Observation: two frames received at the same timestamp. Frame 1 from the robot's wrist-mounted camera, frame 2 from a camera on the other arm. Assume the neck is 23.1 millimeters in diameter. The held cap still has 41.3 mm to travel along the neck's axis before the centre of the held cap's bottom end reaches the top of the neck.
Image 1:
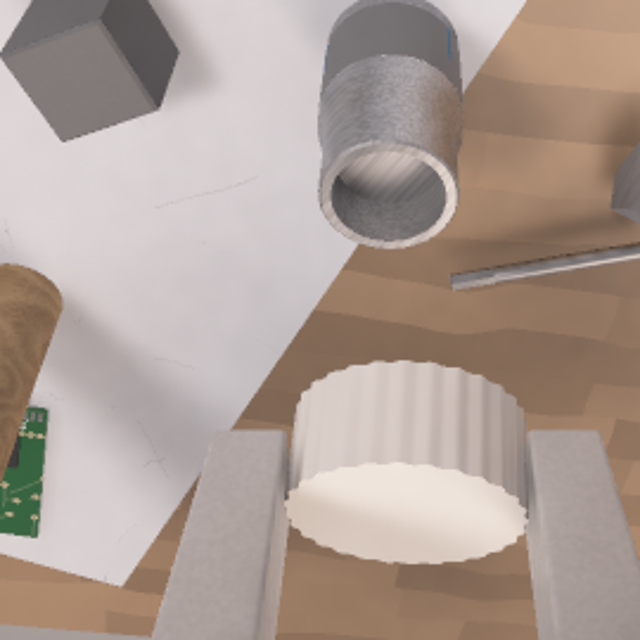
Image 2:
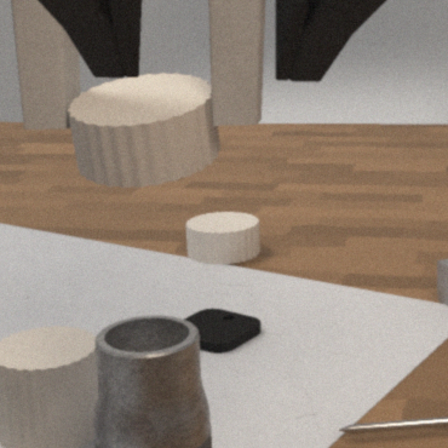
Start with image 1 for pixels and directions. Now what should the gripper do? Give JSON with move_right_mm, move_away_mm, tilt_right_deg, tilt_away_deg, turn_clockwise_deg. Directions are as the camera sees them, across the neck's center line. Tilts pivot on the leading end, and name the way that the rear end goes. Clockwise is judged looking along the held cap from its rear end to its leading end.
{"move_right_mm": -3.7, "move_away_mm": -3.7, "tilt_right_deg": 3, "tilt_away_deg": -11, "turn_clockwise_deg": 0}
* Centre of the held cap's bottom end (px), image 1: (410, 420)
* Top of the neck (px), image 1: (388, 198)
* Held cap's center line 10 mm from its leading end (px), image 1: (406, 493)
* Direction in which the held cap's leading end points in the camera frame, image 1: [0.05, -0.73, 0.68]
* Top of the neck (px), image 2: (146, 334)
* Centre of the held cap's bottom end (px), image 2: (149, 156)
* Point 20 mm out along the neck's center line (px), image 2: (141, 247)
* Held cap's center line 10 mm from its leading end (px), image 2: (142, 112)
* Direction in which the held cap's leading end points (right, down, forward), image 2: [0.12, 0.93, 0.34]
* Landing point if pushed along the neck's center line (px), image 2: (160, 341)
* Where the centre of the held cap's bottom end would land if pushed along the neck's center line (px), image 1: (411, 215)
